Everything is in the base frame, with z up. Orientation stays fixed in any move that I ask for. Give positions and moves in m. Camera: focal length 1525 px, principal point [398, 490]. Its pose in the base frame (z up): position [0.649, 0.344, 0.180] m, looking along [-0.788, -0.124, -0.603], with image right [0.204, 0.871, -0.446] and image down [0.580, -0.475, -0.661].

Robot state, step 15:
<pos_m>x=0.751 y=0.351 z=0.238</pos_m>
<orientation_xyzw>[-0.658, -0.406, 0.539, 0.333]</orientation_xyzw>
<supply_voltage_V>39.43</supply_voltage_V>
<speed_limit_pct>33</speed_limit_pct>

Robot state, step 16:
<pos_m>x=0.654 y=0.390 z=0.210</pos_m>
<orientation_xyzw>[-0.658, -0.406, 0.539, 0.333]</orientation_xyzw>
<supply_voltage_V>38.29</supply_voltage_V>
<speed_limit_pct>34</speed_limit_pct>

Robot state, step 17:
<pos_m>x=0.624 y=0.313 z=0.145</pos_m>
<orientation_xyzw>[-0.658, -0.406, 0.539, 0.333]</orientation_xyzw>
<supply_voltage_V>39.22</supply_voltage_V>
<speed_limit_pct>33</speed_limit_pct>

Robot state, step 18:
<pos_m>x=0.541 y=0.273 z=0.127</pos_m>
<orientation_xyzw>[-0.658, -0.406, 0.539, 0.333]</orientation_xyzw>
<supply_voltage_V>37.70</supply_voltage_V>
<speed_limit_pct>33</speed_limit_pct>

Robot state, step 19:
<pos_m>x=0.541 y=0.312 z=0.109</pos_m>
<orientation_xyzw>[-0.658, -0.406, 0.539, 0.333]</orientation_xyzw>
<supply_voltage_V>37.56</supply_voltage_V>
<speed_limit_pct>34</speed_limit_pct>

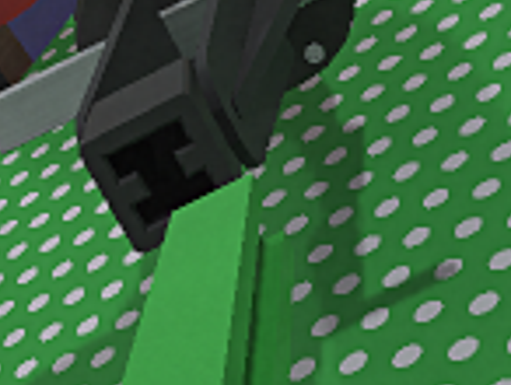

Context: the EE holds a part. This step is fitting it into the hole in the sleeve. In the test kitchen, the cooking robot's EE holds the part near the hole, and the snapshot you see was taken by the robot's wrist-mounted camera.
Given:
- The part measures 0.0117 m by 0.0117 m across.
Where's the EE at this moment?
x=0.541 y=0.312 z=0.109

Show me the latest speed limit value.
34%

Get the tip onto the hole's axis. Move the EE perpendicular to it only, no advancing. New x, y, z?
x=0.541 y=0.301 z=0.111

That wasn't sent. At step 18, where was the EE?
x=0.541 y=0.273 z=0.127

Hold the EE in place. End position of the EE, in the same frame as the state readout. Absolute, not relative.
x=0.541 y=0.312 z=0.109
